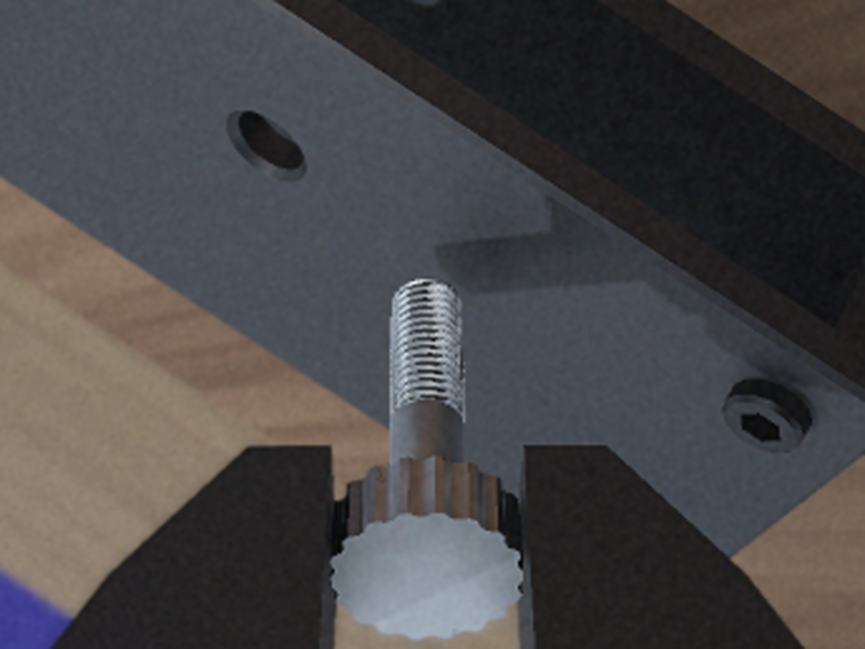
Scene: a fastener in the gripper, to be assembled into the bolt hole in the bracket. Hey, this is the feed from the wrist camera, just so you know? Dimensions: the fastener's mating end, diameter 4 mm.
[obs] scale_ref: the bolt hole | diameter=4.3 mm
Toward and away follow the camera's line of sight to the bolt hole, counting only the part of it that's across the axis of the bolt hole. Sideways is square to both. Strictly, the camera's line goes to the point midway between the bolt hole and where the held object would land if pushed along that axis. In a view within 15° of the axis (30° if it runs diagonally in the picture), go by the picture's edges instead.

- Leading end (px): (426,303)
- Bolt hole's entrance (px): (266,146)
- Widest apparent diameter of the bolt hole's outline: 78 px
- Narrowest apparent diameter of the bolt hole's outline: 39 px
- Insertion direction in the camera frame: [0.49, -0.78, 0.38]
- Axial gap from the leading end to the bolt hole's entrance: 2.3 mm
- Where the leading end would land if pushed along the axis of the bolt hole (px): (446,274)

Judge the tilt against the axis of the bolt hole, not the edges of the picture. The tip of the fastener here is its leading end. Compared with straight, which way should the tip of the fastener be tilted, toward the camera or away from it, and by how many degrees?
Toward the camera, 26.5°

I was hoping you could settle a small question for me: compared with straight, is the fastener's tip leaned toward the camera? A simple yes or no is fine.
No

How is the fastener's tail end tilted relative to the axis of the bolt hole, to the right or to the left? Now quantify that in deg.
19.8° right

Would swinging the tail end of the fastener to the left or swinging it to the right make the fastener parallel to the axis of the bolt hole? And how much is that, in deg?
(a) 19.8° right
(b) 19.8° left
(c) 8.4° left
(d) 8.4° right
b
